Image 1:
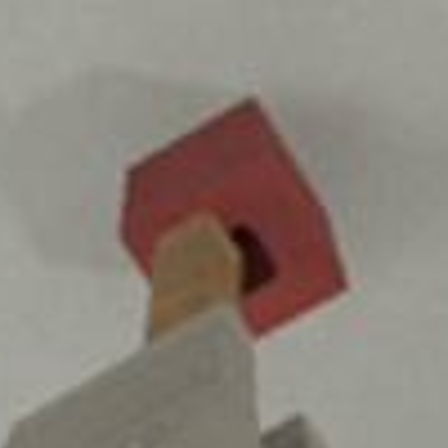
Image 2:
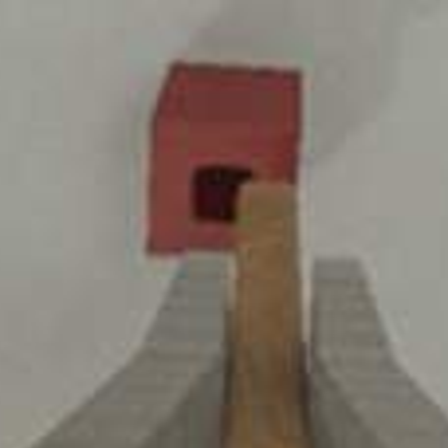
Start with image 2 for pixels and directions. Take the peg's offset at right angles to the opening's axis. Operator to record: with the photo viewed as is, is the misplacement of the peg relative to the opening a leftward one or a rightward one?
Rightward
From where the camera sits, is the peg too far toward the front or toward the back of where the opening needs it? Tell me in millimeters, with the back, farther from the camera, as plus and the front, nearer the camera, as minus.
-2 mm
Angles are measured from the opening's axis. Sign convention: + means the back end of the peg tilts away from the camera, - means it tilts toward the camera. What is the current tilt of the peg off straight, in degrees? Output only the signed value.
-2
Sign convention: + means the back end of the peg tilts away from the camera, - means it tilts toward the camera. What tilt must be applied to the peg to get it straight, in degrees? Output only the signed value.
+2
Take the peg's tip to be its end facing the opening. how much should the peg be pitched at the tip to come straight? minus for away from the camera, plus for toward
+2°
